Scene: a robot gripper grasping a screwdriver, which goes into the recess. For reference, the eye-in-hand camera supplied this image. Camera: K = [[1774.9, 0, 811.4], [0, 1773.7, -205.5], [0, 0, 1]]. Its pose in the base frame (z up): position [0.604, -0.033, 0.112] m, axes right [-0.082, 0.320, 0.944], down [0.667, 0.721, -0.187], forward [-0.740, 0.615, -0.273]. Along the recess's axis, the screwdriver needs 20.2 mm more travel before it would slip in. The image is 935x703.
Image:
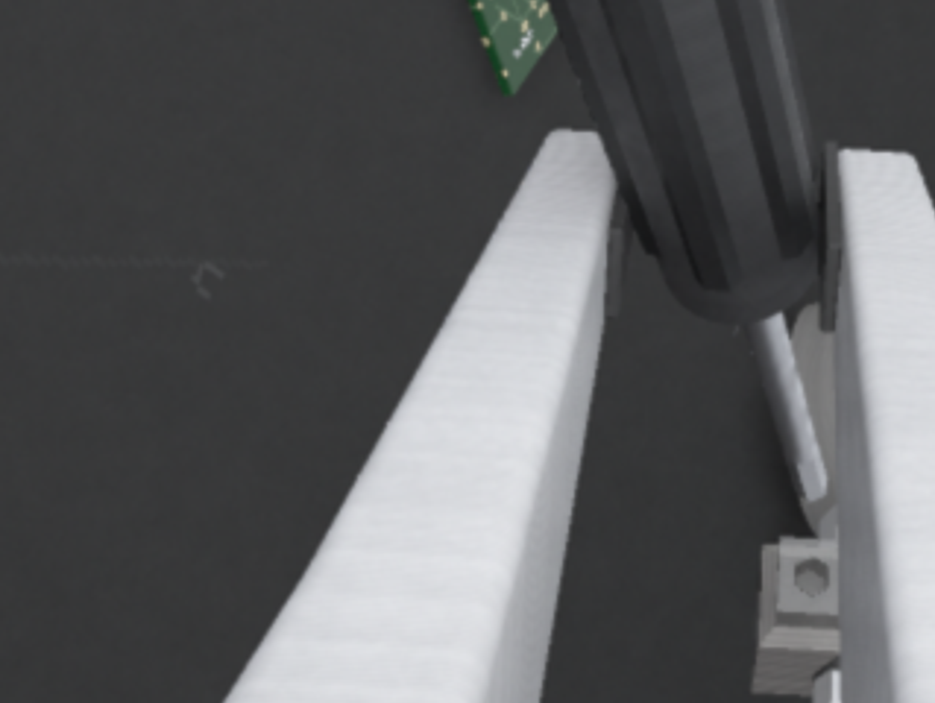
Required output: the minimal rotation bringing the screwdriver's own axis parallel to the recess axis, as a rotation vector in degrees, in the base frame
[-10, -2, -2]
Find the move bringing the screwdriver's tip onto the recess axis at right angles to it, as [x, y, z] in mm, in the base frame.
[1.3, 0.7, 1.4]
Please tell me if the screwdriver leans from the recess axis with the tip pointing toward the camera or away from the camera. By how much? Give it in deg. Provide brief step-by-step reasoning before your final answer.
Tip at (811, 486)
50 mm back along its center line: (741, 246)
If it were straight, that would be at (859, 228)
The difference has a component of 37.9 px toward the camera
At about 12.08 px/mm, that's 37.9 / 12.08 = 3.1 mm
Its rear end leans asin(3.1 / 50) = 4° that way, so its tip points away from the camera
Final answer: Away, 4 deg
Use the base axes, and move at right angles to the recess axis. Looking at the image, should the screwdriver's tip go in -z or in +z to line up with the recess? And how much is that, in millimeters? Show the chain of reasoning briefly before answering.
Move right ≈ 1.7 mm, along [0.11, 0.40, 0.91]
Move away from the camera ≈ -1.1 mm, along [-0.99, -0.04, 0.13]
z: 1.7 × 0.91 + -1.1 × 0.13 = 1.4 mm
Final answer: +z, 1.4 mm
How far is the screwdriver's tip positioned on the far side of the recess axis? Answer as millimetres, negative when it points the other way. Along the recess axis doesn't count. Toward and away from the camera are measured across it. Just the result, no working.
+1.1
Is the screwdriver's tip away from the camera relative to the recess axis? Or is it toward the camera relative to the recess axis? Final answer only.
Away
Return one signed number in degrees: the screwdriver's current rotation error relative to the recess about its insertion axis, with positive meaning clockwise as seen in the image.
10
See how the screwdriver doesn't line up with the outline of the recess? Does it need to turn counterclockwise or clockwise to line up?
counterclockwise
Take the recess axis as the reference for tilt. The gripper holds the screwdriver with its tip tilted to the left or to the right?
The tip is tilted to the right.
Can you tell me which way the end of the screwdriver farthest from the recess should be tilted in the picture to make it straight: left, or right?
Right
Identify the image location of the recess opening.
(811, 575)
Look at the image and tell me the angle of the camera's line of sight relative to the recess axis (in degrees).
19 deg
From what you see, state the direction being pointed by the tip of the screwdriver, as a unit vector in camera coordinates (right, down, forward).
[0.10, 0.65, 0.75]
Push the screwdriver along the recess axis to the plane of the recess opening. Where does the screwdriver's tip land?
(797, 561)
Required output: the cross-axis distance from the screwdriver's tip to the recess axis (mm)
2.0 mm
